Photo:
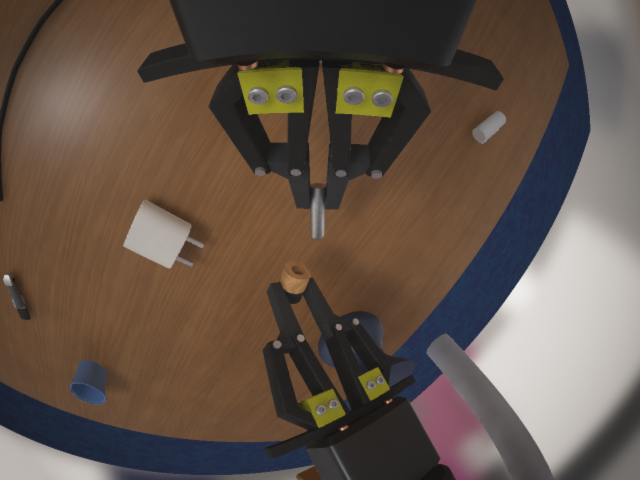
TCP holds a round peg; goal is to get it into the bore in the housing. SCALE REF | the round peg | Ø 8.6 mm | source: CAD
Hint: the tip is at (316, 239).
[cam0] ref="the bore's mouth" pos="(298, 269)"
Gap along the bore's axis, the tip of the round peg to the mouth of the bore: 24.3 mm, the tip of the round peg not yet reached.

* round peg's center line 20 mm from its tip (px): (317, 209)
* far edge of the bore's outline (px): (299, 266)
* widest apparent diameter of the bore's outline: 14 px
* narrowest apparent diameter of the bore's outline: 9 px
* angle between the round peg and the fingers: 39°
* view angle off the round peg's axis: 58°
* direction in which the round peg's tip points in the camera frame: [-0.02, 0.83, 0.55]
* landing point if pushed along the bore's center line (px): (305, 269)

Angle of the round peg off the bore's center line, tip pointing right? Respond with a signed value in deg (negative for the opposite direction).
17

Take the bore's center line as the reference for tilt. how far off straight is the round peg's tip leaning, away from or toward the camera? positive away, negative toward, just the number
+4°

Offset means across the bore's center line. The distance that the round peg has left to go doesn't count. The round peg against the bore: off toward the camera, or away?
away
